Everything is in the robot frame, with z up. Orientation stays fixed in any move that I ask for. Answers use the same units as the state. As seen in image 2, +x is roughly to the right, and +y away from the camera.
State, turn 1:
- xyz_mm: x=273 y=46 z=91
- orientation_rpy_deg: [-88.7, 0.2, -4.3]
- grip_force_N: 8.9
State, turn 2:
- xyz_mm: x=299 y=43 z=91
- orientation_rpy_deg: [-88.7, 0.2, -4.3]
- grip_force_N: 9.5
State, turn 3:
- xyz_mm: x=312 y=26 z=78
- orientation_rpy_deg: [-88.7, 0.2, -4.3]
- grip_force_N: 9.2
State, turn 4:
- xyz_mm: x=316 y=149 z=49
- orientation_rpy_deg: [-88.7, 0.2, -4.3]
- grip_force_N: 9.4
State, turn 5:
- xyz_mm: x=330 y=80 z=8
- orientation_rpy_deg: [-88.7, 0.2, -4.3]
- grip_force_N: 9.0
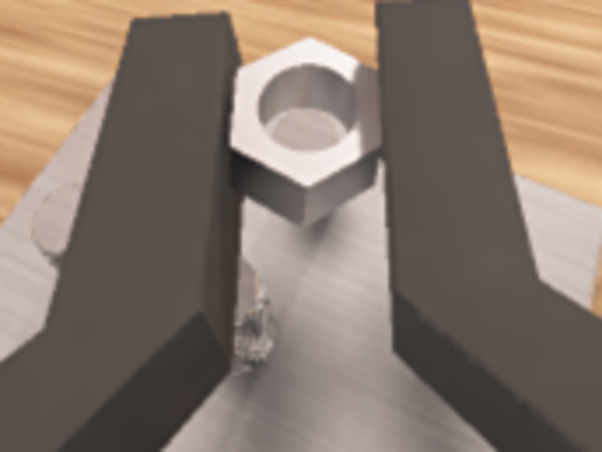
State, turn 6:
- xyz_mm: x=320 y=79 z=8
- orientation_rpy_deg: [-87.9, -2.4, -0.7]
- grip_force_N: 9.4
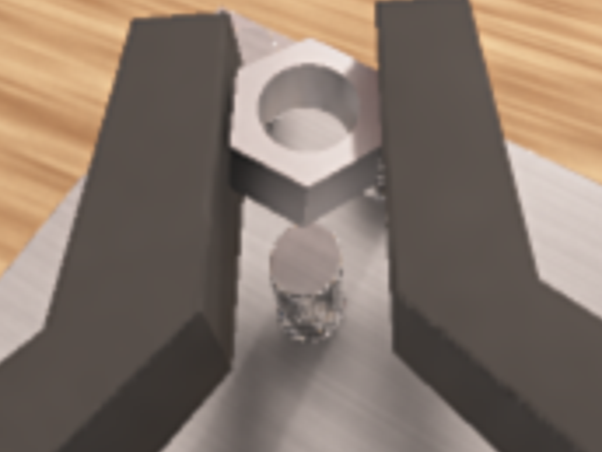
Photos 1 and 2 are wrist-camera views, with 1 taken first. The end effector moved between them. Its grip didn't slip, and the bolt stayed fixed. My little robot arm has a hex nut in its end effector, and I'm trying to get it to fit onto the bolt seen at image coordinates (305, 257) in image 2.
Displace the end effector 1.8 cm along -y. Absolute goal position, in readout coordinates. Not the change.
x=320 y=61 z=8
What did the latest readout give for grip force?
9.4 N
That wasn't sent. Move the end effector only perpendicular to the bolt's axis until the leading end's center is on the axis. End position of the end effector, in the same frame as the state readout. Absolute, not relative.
x=319 y=78 z=8
